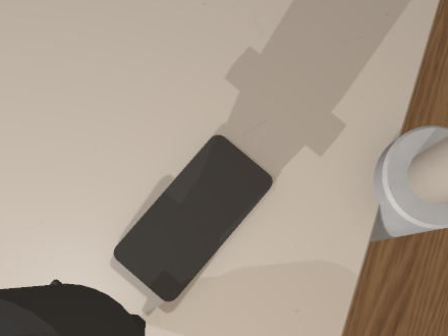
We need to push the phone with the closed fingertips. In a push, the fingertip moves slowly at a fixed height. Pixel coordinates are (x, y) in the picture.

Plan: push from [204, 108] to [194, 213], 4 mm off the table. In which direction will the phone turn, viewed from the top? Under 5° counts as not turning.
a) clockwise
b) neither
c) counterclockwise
a
